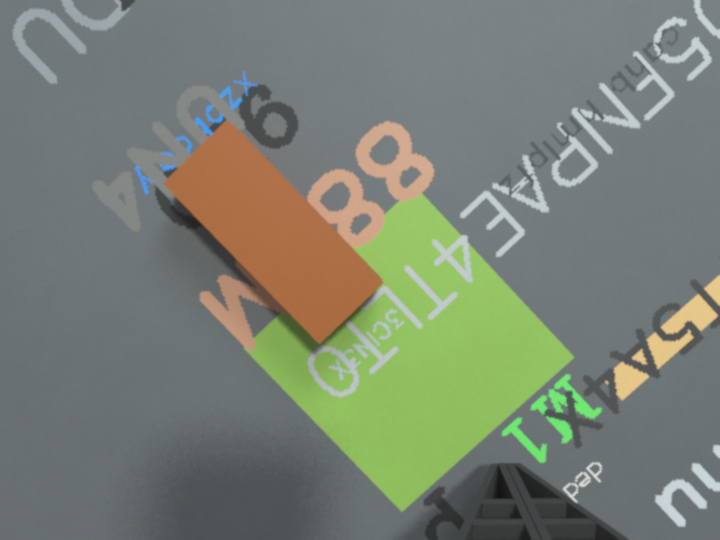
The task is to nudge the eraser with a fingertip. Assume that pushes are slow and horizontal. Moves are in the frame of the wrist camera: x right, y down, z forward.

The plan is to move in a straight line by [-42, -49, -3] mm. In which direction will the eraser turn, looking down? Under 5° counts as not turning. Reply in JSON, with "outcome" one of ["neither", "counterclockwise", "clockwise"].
{"outcome": "neither"}
